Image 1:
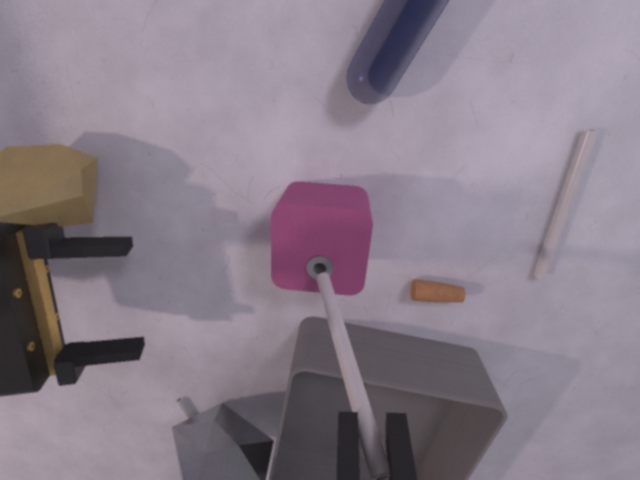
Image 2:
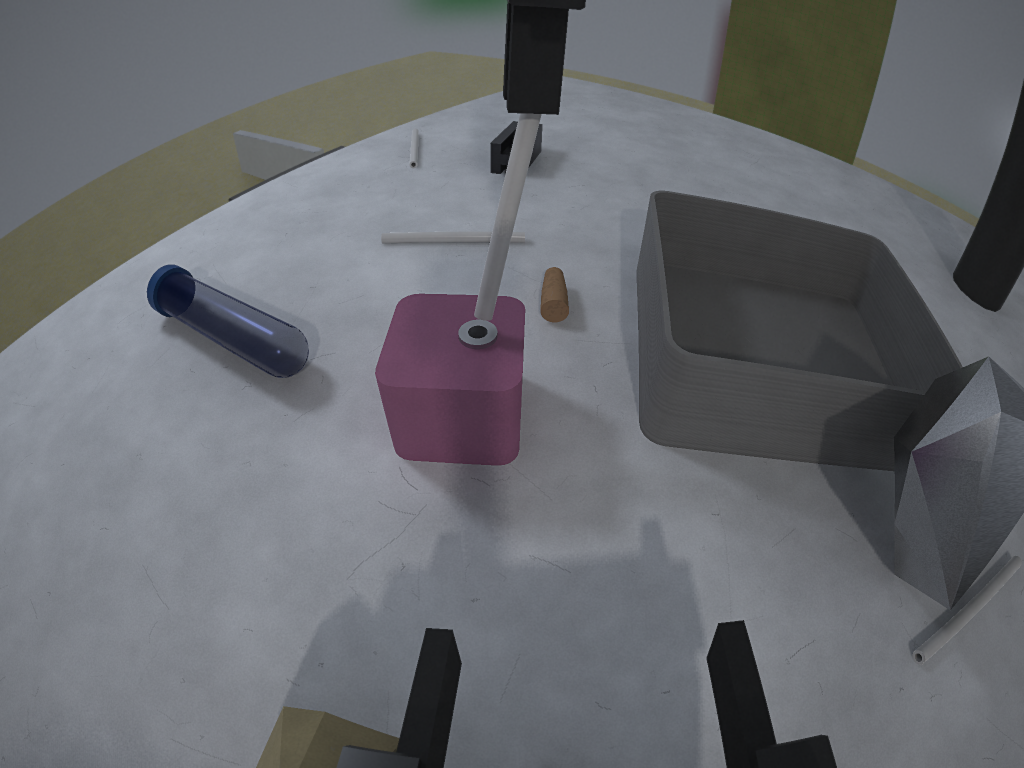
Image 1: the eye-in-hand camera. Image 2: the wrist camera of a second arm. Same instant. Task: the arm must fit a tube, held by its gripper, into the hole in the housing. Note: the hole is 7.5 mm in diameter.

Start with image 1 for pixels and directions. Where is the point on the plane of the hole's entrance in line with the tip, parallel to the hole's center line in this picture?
(323, 272)

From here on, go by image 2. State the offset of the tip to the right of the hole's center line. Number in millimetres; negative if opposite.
2

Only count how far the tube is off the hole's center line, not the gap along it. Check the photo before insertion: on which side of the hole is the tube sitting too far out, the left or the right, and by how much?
The right, 2 mm

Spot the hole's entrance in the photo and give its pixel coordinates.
(477, 331)

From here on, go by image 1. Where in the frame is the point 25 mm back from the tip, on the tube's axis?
(333, 312)

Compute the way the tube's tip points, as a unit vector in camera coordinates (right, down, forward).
[-0.19, -0.60, 0.78]

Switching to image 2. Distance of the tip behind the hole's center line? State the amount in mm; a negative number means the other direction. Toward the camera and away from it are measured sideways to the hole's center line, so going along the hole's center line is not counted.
2

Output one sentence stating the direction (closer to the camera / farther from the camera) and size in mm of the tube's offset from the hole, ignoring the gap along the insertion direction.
The tube is 2 mm farther from the camera.

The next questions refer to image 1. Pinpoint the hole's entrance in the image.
(319, 268)

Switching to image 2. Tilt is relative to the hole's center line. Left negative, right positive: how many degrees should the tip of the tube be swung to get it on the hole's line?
13°

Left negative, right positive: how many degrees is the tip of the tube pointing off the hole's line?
-13°

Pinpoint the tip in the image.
(483, 316)

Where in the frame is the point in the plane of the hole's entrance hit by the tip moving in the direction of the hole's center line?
(483, 328)

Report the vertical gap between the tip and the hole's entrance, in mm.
6 mm

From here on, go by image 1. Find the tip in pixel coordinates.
(322, 277)

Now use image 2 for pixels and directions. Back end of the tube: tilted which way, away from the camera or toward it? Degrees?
Away from the camera, 15°

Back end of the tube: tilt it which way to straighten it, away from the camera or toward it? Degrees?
Toward the camera, 15°

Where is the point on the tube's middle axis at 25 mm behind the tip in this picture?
(497, 254)

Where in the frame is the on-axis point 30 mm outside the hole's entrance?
(475, 266)
